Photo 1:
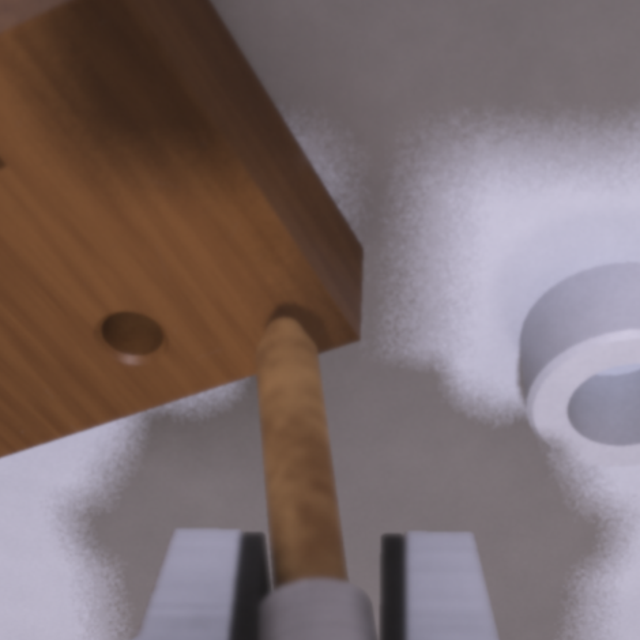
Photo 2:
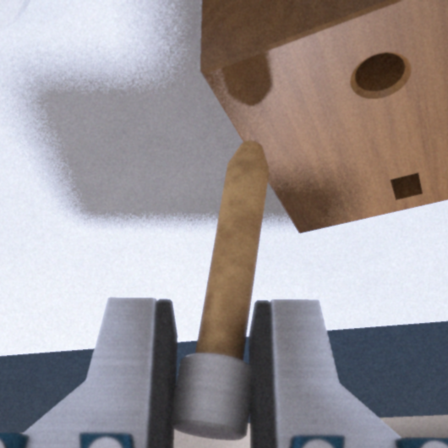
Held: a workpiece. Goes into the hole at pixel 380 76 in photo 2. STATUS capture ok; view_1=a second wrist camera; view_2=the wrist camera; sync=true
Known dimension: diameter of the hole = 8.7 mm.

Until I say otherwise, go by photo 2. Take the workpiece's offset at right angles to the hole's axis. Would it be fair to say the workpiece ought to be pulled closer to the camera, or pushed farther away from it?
pulled

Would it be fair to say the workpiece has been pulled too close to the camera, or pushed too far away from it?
pushed

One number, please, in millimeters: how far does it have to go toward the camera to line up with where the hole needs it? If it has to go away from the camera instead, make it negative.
+4.5 mm

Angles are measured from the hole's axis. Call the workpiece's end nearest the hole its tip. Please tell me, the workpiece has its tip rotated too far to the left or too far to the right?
Too far to the right.

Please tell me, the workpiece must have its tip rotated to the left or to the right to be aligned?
To the left.

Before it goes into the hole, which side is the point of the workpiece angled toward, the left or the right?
It's angled toward the right.

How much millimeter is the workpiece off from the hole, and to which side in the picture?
24.0 mm to the left
